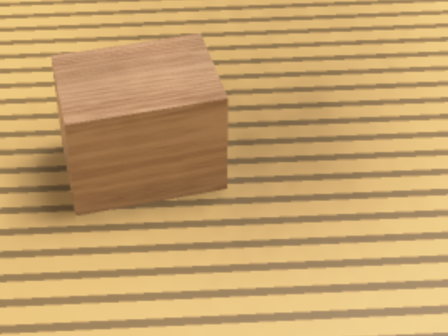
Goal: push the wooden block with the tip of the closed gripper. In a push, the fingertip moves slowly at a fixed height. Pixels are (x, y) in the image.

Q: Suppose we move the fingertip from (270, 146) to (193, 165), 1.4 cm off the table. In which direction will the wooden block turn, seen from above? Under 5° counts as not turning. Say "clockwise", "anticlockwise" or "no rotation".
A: clockwise
